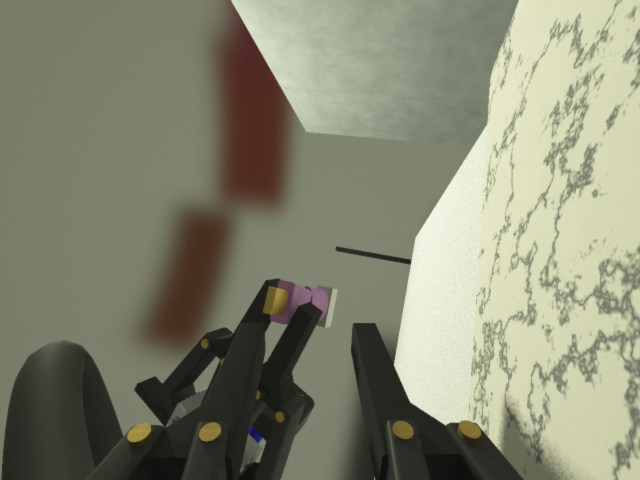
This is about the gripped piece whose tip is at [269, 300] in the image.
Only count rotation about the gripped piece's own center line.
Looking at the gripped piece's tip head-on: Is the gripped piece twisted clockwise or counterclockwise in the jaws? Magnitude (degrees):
22.9° counterclockwise
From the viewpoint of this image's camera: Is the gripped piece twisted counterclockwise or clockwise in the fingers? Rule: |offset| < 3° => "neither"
Counterclockwise
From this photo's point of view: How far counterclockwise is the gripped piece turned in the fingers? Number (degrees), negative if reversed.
22.9
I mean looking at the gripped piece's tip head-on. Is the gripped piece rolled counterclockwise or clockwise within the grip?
Counterclockwise
